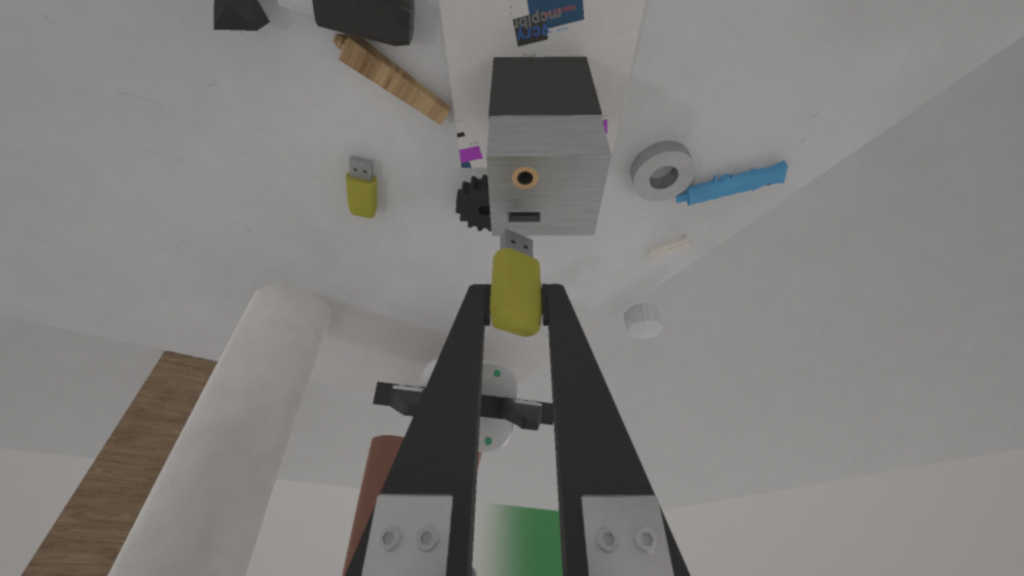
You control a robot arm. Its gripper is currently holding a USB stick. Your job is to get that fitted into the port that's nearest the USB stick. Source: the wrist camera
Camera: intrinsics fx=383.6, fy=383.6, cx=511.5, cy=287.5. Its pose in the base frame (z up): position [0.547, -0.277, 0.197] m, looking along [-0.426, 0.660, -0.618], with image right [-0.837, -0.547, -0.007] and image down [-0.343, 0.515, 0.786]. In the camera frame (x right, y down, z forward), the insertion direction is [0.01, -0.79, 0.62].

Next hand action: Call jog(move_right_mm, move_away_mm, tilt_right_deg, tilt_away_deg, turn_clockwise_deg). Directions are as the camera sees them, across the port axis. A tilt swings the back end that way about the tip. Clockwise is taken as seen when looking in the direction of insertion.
jog(3.1, -3.2, 0, 0, -30)
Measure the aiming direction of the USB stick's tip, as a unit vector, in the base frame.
[0.00, 0.00, -1.00]
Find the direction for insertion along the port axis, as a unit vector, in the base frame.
[0.00, 0.00, -1.00]
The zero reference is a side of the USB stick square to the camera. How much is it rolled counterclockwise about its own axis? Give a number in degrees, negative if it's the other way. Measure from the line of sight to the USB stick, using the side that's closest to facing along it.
-30
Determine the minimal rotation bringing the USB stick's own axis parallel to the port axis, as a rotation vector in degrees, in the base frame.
[0, 0, 0]
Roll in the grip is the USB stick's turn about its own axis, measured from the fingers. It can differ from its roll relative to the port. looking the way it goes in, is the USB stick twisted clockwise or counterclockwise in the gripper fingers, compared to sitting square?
clockwise
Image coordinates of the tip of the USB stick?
(516, 237)
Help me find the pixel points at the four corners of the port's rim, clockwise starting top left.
(508, 212), (540, 212), (540, 221), (508, 221)
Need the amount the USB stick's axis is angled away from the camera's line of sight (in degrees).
44
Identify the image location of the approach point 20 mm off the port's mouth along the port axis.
(525, 254)
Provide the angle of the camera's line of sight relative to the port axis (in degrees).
41
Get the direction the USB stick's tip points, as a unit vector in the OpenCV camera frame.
[0.01, -0.79, 0.62]
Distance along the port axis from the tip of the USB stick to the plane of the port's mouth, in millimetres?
7.9 mm
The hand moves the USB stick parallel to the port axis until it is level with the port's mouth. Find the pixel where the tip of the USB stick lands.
(516, 223)
